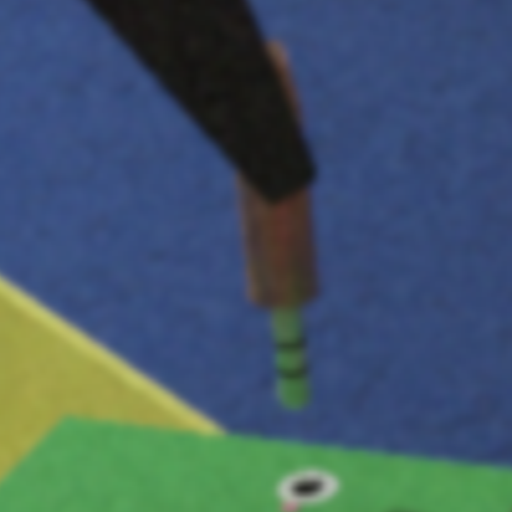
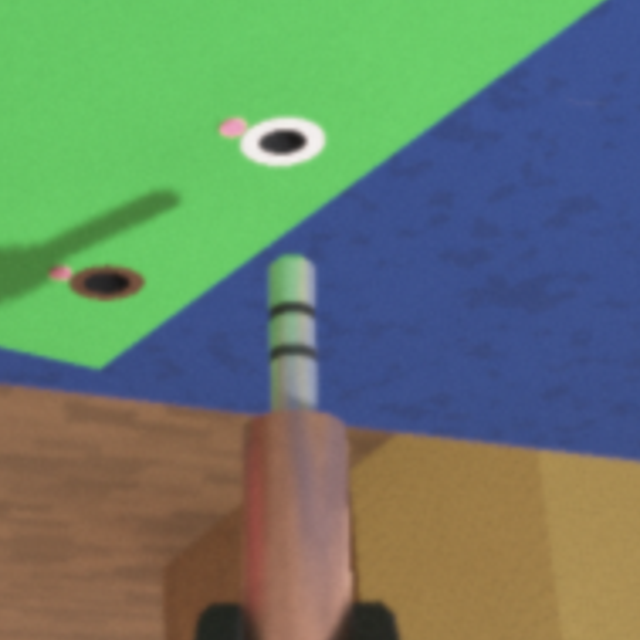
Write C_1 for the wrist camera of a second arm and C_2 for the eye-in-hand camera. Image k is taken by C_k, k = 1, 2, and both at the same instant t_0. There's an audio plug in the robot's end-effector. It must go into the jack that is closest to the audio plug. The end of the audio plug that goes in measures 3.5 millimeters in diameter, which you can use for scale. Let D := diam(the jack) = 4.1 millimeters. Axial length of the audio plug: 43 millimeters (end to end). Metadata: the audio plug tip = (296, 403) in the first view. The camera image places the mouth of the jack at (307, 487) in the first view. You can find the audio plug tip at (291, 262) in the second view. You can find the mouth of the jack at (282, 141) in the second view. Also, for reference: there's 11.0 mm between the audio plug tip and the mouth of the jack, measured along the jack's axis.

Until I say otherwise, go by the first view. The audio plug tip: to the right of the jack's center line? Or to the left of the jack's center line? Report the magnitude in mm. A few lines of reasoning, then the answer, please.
Leading end at (296, 403), jack at (307, 487)
Gap along the axis ≈ 11.0 mm
Pushed straight in, it lands at (307, 487)
Its miss has a component of 0.0 px right
Scale that way ≈ 8.84 px/mm
Offset = 0.0 / 8.84 = 0.0 mm
=> 0.0 mm
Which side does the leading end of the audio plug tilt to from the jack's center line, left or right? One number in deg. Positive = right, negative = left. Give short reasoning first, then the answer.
Leading end at (296, 403)
20 mm back along its center line: (279, 244)
If it were straight, that would be at (275, 240)
The difference has a component of 3.9 px right
At about 9.35 px/mm, that's 3.9 / 9.35 = 0.4 mm
Its tail end leans asin(0.4 / 20) = 1° that way, so its leading end points left
=> -1
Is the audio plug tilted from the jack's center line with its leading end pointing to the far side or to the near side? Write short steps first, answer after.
Leading end at (296, 403)
20 mm back along its center line: (279, 244)
If it were straight, that would be at (275, 240)
The difference has a component of 4.0 px to the near side
At about 3.89 px/mm, that's 4.0 / 3.89 = 1.0 mm
Its tail end leans asin(1.0 / 20) = 3° that way, so its leading end points to the far side
=> far side
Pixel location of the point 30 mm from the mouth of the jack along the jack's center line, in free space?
(276, 248)
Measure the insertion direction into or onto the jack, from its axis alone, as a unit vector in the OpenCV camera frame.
[0.11, 0.88, 0.46]
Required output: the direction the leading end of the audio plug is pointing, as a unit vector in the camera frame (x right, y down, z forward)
[0.08, 0.86, 0.50]
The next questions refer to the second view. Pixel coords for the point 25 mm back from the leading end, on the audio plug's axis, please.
(295, 571)
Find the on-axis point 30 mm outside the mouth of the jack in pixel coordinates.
(308, 491)
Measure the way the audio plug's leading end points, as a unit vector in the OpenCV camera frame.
[0.00, -0.93, 0.37]
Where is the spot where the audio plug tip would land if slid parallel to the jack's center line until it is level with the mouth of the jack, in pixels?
(282, 141)
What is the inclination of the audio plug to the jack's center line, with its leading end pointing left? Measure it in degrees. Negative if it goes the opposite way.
-3
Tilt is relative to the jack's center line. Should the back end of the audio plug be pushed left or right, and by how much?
Right, 3°
